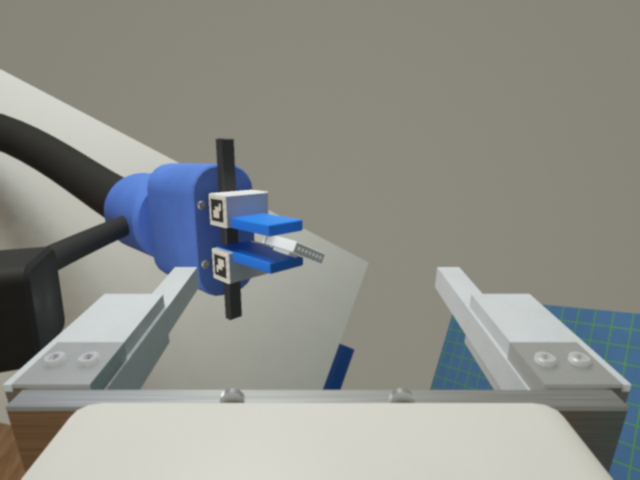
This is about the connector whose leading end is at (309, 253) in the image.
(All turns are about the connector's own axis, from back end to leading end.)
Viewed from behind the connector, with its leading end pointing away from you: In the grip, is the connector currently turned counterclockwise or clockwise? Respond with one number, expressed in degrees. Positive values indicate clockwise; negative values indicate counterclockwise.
-26
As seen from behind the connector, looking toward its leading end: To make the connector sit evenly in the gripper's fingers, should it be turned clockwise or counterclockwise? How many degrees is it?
clockwise, 26 degrees
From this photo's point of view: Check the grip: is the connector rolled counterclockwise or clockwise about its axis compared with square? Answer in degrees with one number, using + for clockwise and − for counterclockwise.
26
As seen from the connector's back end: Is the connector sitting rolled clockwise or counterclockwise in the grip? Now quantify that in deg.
counterclockwise, 26 degrees
